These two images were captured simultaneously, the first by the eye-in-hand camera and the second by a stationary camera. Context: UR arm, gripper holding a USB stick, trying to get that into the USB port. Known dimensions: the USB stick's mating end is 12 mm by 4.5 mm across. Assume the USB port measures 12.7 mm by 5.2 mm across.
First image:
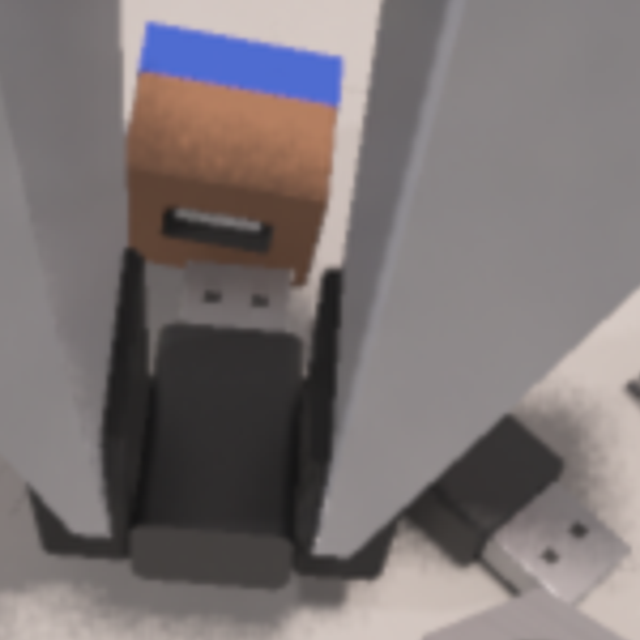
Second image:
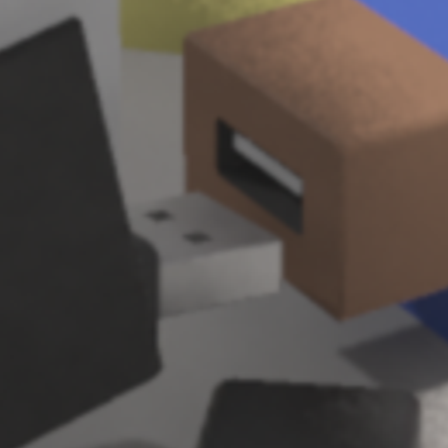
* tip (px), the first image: [238, 278]
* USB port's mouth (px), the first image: [217, 230]
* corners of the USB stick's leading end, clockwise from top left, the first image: [186, 259], [291, 268], [289, 296], [186, 287]
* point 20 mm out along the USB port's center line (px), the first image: [197, 369]
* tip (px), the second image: [239, 241]
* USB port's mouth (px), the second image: [258, 176]
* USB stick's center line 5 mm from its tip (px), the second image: [185, 252]
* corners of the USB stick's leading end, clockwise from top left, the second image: [198, 190], [284, 238], [282, 293], [197, 243]
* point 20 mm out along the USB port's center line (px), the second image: [34, 242]
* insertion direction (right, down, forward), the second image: [0.81, -0.24, 0.54]
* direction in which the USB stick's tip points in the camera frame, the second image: [0.79, -0.15, 0.59]
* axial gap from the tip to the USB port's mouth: 4 mm
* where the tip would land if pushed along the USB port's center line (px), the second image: [281, 228]
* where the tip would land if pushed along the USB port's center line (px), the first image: [241, 253]

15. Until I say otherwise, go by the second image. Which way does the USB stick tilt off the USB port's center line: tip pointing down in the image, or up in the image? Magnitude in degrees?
down, 4 degrees

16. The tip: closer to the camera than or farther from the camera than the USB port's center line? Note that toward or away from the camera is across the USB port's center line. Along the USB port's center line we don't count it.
closer

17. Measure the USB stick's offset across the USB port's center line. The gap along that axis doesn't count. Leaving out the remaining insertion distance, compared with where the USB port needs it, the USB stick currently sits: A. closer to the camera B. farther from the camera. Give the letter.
A

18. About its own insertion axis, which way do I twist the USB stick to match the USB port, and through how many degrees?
Clockwise, through 6 degrees.

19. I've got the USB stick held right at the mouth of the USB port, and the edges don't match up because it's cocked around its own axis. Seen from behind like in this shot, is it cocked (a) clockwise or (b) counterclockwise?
b

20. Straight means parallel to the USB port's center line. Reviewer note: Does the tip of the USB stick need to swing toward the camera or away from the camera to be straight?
The tip needs to swing 4° toward the camera.

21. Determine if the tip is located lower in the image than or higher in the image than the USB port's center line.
lower

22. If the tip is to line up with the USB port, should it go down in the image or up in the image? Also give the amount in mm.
up, 4 mm
